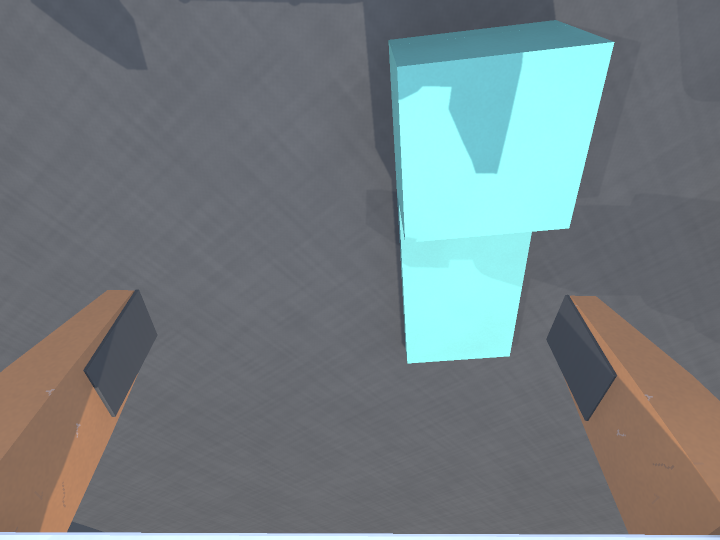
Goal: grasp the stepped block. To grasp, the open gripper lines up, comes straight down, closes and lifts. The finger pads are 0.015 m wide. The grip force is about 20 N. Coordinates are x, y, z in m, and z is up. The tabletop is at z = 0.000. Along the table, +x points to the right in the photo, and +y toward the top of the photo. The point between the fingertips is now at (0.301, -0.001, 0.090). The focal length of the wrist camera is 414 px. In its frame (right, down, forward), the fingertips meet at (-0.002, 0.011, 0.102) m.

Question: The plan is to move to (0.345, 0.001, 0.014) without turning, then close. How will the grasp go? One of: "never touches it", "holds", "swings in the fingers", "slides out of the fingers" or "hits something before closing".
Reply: holds
